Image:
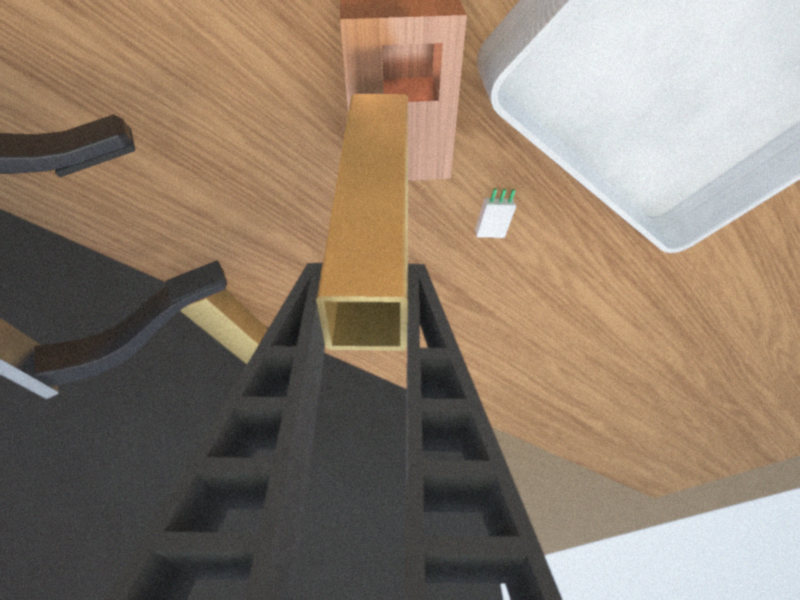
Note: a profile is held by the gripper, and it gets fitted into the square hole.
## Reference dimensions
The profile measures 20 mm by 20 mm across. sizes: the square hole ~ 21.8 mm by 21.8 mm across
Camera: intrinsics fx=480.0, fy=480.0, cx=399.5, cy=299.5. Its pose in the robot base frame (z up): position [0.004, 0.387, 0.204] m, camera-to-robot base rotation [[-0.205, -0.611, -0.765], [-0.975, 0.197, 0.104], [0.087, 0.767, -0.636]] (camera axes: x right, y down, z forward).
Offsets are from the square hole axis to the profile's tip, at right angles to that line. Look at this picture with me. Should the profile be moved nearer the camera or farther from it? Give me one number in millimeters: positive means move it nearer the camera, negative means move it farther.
+5.3 mm

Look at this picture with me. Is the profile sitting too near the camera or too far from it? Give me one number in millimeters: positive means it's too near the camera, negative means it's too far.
-5.3 mm

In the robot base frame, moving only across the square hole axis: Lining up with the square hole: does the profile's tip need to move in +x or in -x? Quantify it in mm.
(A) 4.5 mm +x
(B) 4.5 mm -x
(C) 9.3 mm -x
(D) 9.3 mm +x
A

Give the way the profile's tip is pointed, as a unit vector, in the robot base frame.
[-0.05, -0.09, -0.99]

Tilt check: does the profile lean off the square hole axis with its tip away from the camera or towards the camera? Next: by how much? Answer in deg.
away, 2°

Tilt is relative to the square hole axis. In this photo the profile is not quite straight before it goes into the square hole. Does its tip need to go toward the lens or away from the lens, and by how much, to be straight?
Toward the lens, 2°

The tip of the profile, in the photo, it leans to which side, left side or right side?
right

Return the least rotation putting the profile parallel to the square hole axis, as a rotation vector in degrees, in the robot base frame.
[5, -3, 0]

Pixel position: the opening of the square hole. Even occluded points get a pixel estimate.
(412, 74)

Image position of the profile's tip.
(380, 121)

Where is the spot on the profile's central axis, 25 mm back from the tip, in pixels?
(377, 160)

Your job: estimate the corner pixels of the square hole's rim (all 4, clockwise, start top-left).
(382, 45), (442, 42), (438, 100), (383, 103)

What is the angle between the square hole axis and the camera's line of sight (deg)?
26°

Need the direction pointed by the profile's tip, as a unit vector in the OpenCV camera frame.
[0.01, -0.75, 0.66]

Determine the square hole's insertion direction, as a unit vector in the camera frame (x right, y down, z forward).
[-0.09, -0.77, 0.64]

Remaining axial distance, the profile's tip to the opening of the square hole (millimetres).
19.3 mm

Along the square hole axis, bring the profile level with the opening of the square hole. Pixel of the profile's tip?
(377, 94)

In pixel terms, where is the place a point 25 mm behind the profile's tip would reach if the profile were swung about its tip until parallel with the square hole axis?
(384, 161)
